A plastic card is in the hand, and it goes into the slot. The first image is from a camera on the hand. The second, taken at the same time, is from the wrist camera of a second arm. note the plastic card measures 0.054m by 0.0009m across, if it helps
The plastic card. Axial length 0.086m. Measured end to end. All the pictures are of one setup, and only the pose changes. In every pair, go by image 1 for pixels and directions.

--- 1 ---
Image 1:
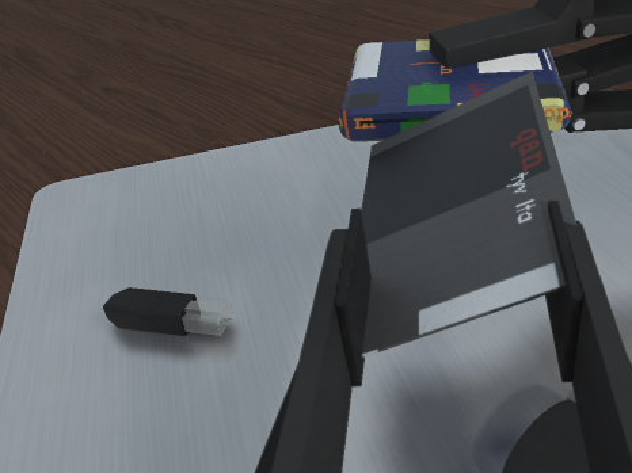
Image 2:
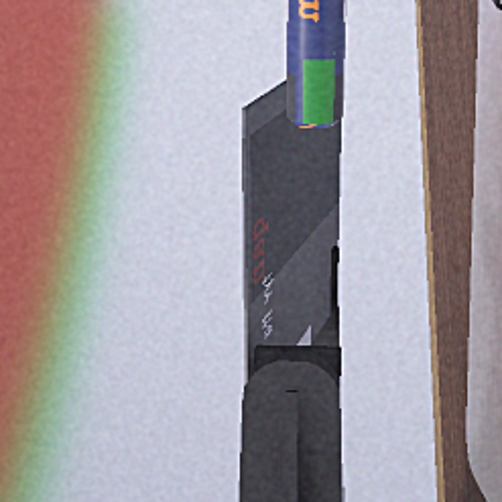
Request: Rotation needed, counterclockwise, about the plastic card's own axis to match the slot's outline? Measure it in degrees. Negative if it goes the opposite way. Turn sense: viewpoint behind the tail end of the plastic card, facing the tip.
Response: -24.5
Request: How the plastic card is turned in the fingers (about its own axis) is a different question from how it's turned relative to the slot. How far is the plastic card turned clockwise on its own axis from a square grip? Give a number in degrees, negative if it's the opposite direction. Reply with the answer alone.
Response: -24.5
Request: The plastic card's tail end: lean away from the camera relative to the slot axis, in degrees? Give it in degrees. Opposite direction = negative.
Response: 0.0
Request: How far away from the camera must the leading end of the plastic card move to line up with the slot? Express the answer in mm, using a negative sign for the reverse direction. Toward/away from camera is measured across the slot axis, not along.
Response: 2.8
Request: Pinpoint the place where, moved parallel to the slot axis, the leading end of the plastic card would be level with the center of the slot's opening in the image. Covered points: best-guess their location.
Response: (448, 110)
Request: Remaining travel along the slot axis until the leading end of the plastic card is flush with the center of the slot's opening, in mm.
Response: 0.5 mm

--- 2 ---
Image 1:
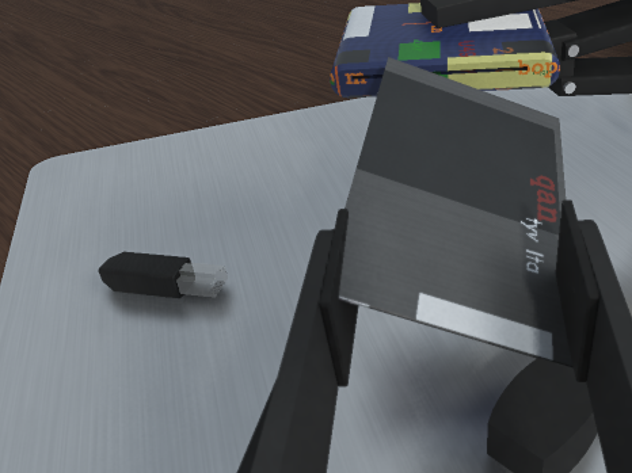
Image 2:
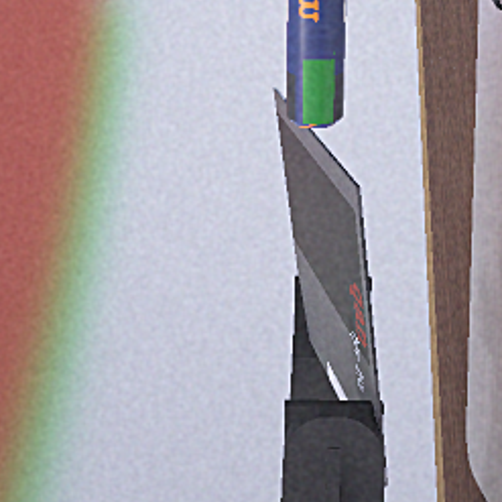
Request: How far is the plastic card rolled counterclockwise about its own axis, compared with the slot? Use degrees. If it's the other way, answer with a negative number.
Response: -23.1
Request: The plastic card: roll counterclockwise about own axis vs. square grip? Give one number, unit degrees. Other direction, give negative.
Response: -22.7
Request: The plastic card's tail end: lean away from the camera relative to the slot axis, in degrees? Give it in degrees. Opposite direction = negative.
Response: 6.3
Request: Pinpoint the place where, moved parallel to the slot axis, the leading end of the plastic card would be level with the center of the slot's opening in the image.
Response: (473, 72)
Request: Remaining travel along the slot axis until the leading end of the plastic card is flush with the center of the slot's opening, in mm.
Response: 11.6 mm

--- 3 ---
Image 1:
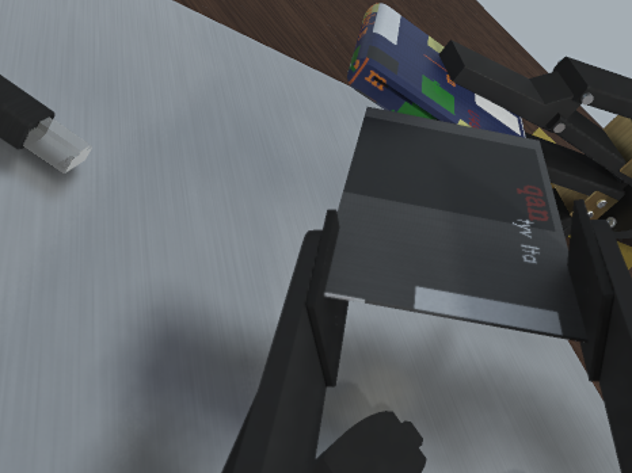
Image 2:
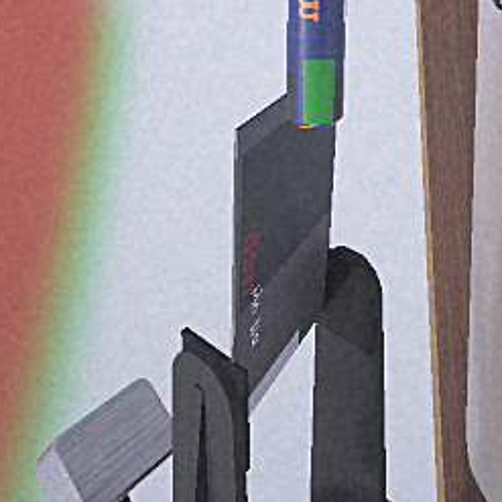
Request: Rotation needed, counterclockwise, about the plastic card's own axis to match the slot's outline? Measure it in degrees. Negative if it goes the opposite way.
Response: -25.5
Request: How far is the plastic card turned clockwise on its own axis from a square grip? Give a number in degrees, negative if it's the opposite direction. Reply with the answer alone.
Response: 14.8
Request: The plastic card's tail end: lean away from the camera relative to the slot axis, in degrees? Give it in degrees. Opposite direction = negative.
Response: -3.0
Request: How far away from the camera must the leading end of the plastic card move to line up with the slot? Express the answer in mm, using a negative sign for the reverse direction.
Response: 2.9
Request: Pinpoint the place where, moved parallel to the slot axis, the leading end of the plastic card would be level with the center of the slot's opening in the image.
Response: (453, 117)
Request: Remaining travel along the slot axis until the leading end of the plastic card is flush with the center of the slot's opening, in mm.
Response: 4.8 mm
